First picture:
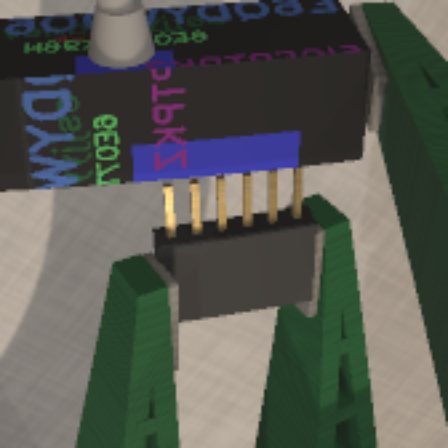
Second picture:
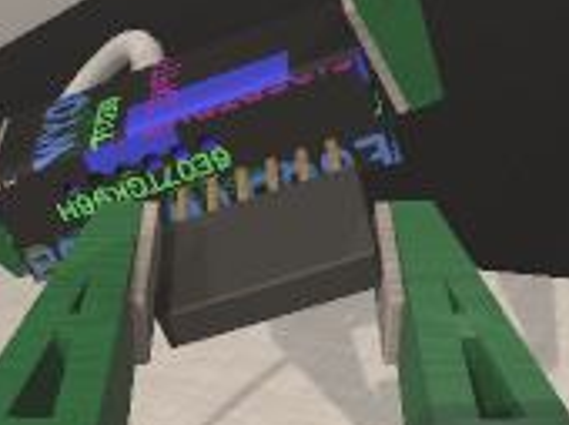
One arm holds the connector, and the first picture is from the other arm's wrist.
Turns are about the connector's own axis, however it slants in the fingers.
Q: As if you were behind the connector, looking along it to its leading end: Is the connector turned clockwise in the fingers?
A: No
